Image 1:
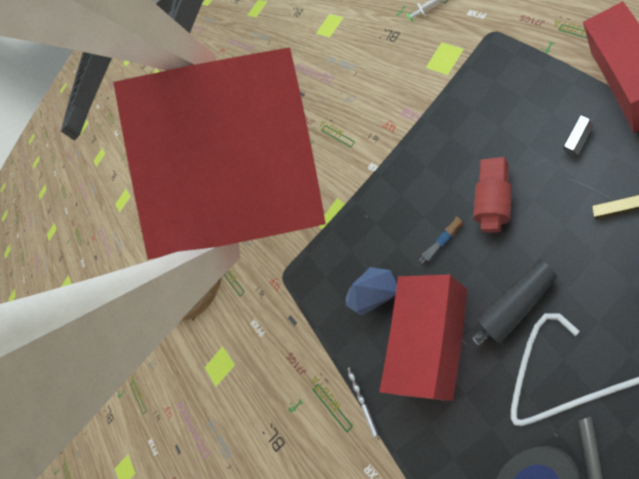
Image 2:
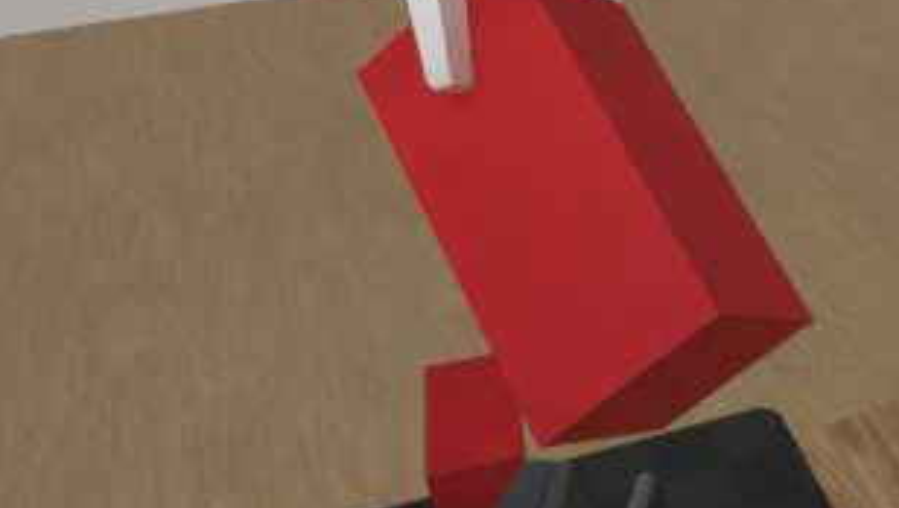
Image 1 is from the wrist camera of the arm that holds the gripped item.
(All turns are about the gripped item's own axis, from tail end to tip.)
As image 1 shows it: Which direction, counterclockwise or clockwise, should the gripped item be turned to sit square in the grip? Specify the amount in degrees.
4° clockwise

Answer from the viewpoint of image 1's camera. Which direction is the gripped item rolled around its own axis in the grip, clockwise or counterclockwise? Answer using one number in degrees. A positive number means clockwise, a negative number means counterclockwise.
-4
